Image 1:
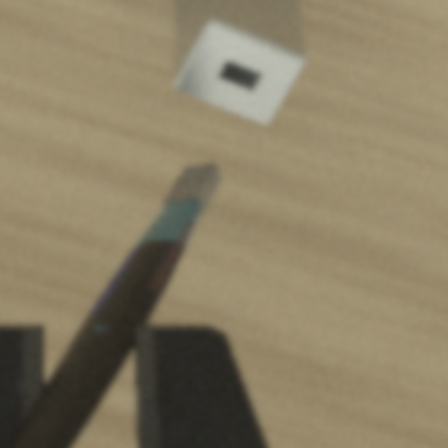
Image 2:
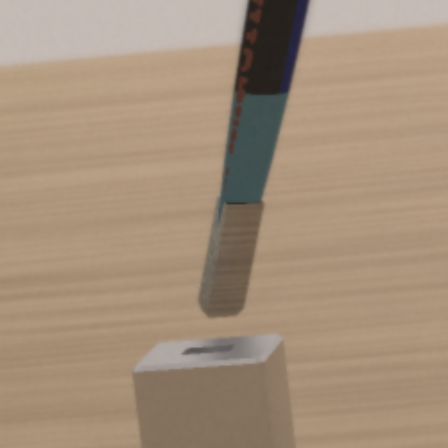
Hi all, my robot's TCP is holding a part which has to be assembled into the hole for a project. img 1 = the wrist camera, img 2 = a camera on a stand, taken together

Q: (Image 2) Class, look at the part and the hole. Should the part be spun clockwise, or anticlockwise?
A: clockwise

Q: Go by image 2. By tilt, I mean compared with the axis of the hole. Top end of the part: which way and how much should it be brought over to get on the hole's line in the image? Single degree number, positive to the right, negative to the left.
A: -16°

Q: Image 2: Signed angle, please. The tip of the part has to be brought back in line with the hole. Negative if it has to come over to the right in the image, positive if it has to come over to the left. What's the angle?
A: -16°

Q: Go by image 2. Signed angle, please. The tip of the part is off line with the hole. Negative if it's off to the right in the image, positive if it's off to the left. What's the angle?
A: 16°

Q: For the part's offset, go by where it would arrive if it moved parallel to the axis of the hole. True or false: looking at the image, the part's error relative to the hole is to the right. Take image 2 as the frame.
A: True

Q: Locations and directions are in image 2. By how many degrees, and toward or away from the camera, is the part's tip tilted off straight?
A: 15 degrees, away from the camera.

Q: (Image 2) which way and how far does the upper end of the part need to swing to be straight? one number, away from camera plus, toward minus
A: +15°

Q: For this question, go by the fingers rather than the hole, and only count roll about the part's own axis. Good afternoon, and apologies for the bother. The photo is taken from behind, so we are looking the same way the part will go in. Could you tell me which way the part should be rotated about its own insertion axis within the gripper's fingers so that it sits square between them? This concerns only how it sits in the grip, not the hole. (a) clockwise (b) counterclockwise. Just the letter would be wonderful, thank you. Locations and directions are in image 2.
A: a

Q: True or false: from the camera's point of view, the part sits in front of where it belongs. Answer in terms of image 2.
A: False

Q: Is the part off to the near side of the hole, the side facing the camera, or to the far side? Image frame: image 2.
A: far

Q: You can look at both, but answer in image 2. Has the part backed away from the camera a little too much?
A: Yes
